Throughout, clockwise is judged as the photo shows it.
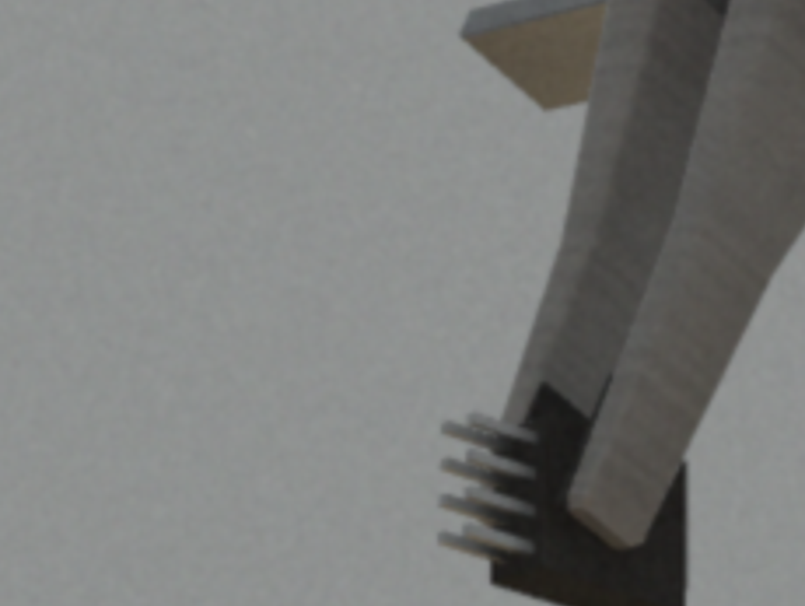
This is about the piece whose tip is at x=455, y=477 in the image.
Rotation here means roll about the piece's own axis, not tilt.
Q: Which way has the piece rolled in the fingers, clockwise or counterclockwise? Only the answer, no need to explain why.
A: counterclockwise
